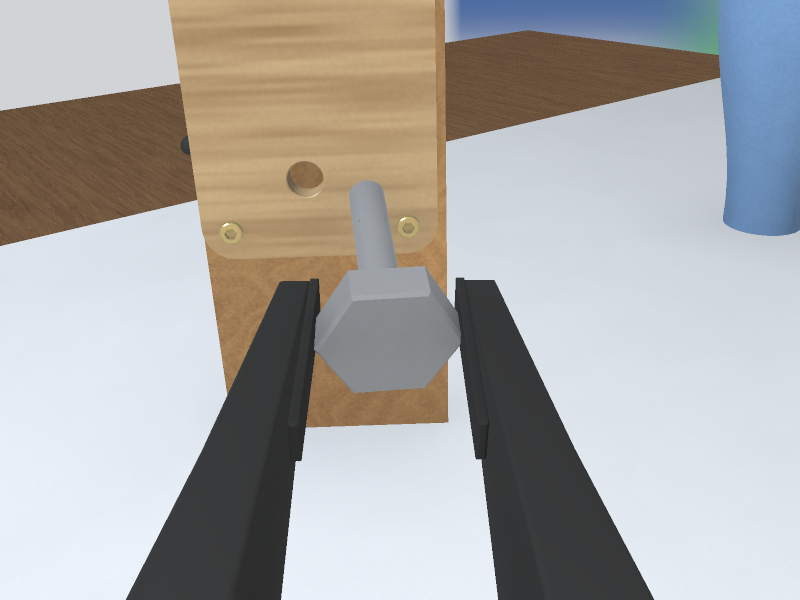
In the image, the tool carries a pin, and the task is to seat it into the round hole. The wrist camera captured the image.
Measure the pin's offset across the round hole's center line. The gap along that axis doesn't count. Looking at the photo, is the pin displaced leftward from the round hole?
No
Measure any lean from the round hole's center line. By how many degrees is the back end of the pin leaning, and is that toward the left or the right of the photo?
9°, toward the right.
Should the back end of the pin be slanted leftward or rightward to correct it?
It should be slanted leftward.
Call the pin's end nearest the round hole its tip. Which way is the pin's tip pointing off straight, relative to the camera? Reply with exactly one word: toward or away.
toward
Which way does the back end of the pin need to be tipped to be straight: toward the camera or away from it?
The back end needs to be tipped toward the camera.
